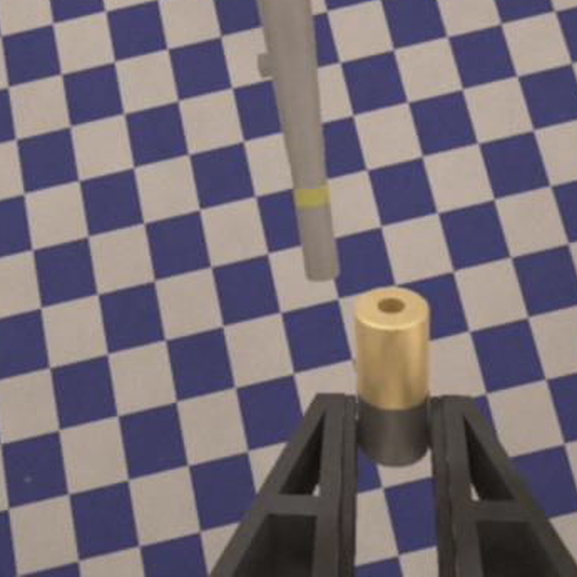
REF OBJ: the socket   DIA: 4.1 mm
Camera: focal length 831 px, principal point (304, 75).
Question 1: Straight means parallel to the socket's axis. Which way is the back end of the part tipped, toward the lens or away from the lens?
Away from the lens
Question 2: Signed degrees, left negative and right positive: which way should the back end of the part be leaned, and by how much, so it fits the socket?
+5°
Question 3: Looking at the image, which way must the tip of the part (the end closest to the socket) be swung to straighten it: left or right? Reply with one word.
left
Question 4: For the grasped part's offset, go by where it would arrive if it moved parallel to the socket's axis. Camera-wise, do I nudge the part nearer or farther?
farther
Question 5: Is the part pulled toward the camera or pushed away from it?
pulled
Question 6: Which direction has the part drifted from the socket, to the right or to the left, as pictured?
It has drifted to the left.
